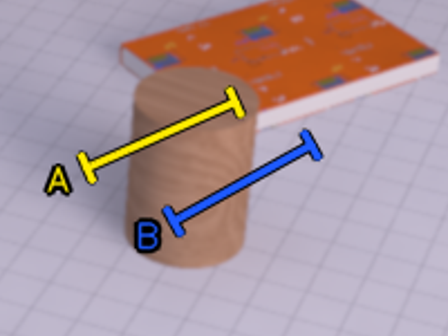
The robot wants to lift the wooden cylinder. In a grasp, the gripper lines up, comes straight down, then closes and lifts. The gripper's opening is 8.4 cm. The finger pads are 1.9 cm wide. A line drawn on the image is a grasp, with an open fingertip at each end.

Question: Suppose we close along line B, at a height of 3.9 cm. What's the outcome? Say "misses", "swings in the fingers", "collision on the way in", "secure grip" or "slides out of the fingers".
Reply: slides out of the fingers
